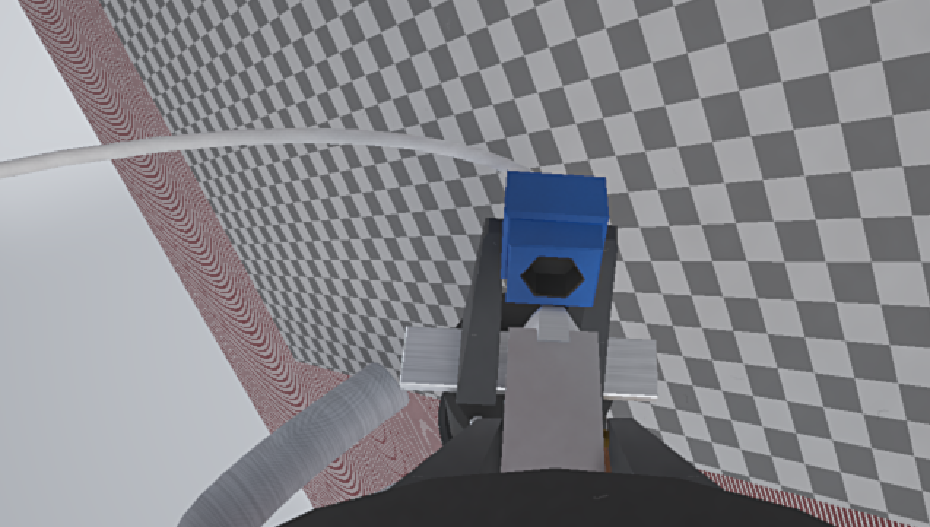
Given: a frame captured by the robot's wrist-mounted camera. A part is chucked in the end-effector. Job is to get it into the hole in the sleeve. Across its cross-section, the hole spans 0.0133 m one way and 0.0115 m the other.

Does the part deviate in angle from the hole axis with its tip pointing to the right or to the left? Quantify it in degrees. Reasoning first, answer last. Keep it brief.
Tip at (551, 318)
30 mm back along its center line: (551, 445)
If it were straight, that would be at (551, 445)
The difference has a component of 0.0 px to the left
At about 5.68 px/mm, that's 0.0 / 5.68 = 0.0 mm
Its back end leans asin(0.0 / 30) = 0° that way
Answer: 0°
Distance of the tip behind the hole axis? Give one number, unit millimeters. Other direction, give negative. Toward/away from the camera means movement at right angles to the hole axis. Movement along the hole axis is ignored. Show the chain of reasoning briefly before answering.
Tip at (551, 318), hole at (552, 277)
Gap along the axis ≈ 11.1 mm
Pushed straight in, it lands at (551, 279)
Its miss has a component of 1.8 px away from the viewer
Scale that way ≈ 3.3 px/mm
Offset = 1.8 / 3.3 = 0.5 mm
Answer: 0.5
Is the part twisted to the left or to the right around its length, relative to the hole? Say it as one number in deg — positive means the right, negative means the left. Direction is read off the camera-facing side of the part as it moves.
0
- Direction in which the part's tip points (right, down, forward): [0.00, -0.72, 0.69]
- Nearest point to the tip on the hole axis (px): (552, 316)
